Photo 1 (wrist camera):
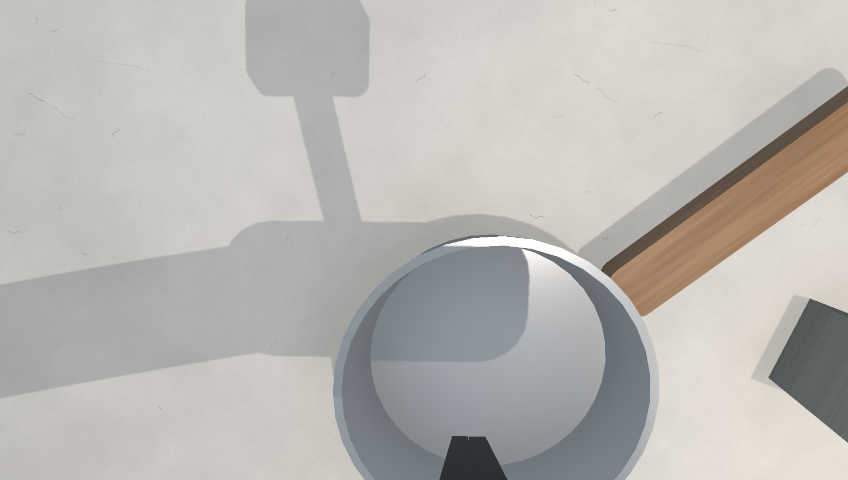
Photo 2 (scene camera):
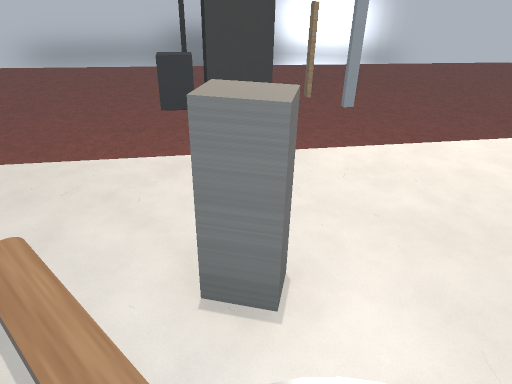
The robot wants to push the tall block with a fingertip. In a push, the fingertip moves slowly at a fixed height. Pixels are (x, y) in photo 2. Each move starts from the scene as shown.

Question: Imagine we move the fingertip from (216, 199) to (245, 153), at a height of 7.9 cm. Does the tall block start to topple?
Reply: Yes.

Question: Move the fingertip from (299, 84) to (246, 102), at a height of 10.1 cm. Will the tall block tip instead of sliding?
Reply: Yes
